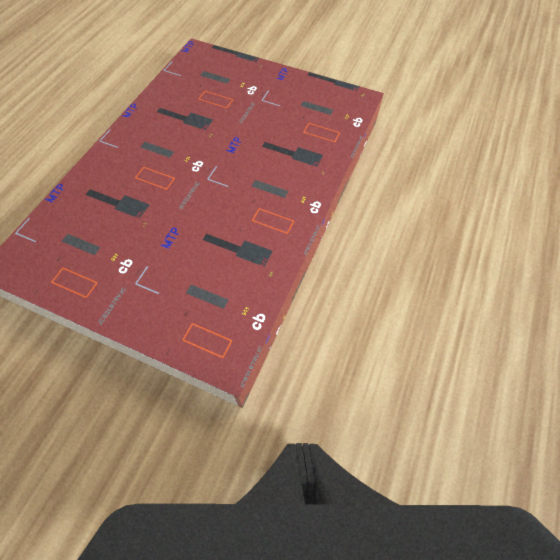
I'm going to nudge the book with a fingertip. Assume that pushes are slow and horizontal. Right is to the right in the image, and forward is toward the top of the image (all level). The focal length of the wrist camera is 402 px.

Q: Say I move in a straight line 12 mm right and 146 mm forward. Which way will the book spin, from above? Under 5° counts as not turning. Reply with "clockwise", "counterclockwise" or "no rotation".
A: counterclockwise
